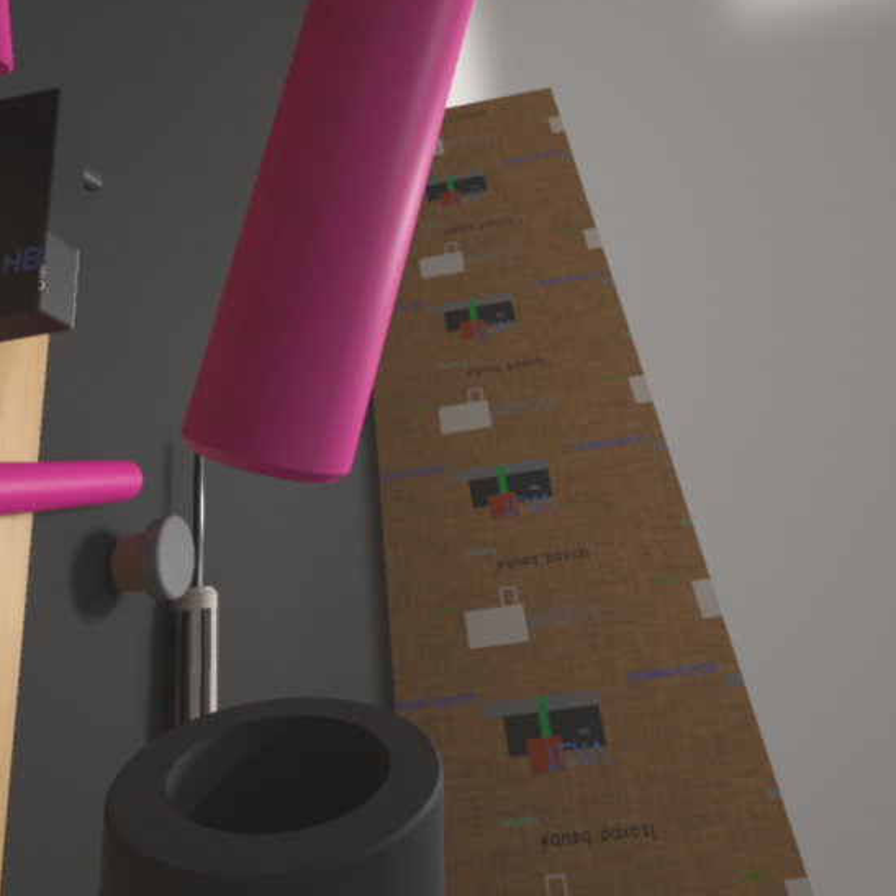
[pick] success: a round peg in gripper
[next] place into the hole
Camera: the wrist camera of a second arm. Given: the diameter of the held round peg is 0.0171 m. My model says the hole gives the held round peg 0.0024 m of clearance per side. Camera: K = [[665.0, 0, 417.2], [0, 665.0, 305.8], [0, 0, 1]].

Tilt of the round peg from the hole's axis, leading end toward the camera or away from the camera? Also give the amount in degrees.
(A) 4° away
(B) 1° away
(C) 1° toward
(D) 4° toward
A
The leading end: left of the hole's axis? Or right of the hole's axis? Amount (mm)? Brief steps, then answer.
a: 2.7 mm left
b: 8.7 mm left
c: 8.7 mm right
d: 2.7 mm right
Leading end at [263, 462], hole at [282, 765]
Gap along the axis ≈ 30.1 mm
Pushed straight in, it lands at [252, 792]
Its miss has a component of 29.1 px left
Scale that way ≈ 10.62 px/mm
Offset = 29.1 / 10.62 = 2.7 mm
Answer: a
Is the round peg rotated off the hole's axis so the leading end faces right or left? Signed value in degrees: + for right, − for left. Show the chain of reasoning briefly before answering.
Leading end at [263, 462]
30 mm back along its center line: [342, 182]
If it were straight, that would be at [273, 175]
The difference has a component of 68.7 px right
At about 9.54 px/mm, that's 68.7 / 9.54 = 7.2 mm
Its rear end leans asin(7.2 / 30) = 14° that way, so its leading end points left
Answer: -14
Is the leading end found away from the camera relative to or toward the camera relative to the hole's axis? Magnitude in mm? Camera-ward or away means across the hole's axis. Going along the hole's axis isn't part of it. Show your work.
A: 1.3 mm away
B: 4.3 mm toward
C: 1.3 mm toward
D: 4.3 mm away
Leading end at [263, 462], hole at [282, 765]
Gap along the axis ≈ 30.1 mm
Pushed straight in, it lands at [252, 792]
Its miss has a component of 24.2 px toward the camera
Scale that way ≈ 5.6 px/mm
Offset = 24.2 / 5.6 = 4.3 mm
Answer: B
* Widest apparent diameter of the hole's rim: 226 px
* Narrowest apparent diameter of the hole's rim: 115 px
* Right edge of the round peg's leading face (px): [334, 478]
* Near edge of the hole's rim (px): [282, 832]
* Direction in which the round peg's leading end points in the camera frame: [-0.25, 0.96, -0.13]
